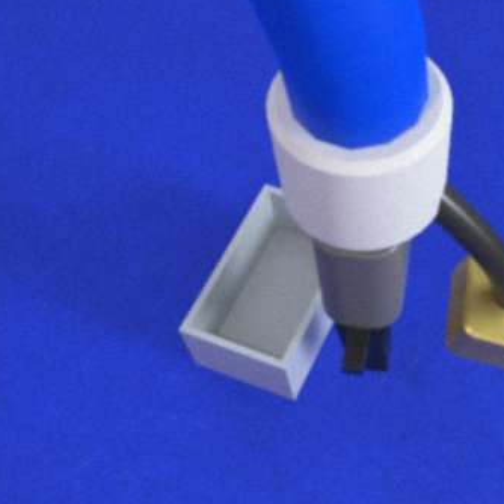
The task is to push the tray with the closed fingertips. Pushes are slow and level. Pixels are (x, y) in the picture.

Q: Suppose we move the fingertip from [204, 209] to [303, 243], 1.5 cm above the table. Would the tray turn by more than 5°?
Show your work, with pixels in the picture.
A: In the picture, it goes mostly right.
The center of mass is at [280, 293].
The push's line passes above the center of mass.
Pushing right, above the center of mass, turns it clockwise.
Answer: Yes
